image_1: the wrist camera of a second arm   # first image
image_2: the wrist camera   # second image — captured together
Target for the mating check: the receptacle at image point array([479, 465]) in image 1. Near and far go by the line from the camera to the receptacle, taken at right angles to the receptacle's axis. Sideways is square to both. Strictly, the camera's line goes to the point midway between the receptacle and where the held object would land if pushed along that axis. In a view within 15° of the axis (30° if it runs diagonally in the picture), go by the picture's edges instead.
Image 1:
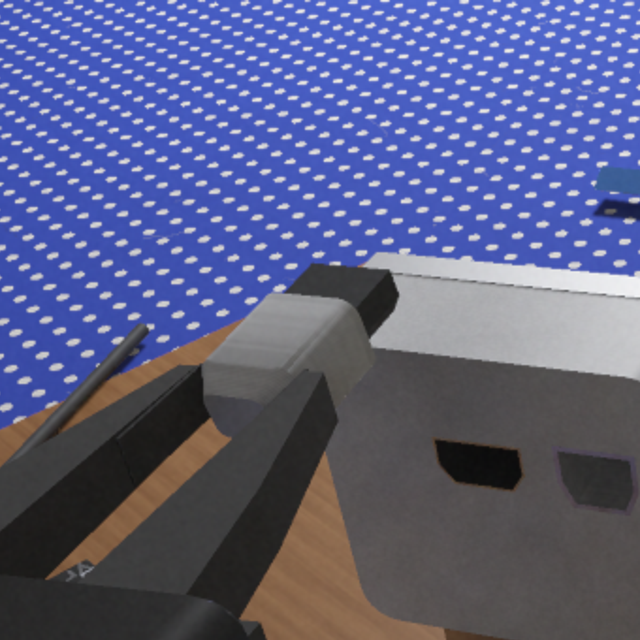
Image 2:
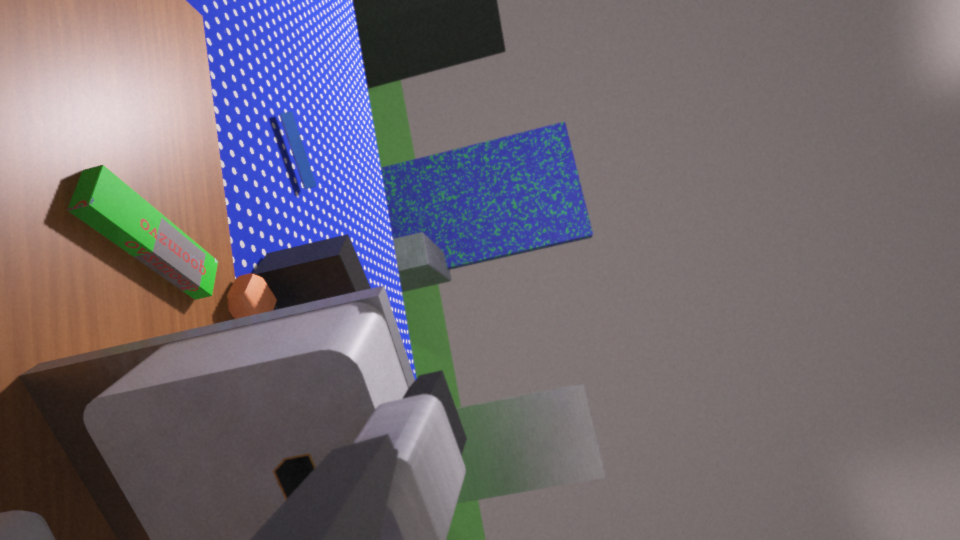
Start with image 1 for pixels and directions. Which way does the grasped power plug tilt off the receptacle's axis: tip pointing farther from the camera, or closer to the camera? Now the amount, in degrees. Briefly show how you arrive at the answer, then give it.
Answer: If it were straight, the grasped power plug would be seen about 43° from end-on
It's seen about 51° from end-on
Its rear end leans 51 - 43 = 8° farther from the camera, so its tip points closer to the camera
Final answer: 8° closer
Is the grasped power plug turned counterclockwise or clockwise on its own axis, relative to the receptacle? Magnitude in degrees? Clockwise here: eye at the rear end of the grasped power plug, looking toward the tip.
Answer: 4° counterclockwise
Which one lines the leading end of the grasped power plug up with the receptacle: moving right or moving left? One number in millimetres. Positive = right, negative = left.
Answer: 39.0
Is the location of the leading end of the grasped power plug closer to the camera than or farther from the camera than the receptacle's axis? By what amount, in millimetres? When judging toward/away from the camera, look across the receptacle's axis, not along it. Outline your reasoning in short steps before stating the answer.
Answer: Image 1: tip at [359, 286], receptacle at [479, 465]
Image 2: tip at [435, 408], receptacle at [302, 488]
Let g be the gap along the axis, d the offset away from image 1's camera, and s the offset to the right in image 1
s ≈ -39.0 mm
In image 1 it looks -13.1 mm out along the axis: 0.7 g + 0.71 d + 0.06 s = -13.1
In image 2 it looks 19.2 mm across the axis (right is positive): -1.0 d - 0.04 s = 19.2
Solving: g = 2.5 mm, d = -17.6 mm
Final answer: 17.6 mm closer
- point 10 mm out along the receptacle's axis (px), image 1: [457, 494]
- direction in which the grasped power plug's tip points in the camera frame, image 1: [0.40, -0.67, 0.62]
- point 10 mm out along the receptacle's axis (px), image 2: [287, 519]
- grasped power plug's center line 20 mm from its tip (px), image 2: [410, 463]
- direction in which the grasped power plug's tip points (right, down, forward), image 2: [0.16, -0.28, 0.95]
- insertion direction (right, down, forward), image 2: [0.03, -0.33, 0.94]
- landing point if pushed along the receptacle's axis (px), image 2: [437, 402]
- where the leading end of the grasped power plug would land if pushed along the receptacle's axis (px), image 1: [365, 280]
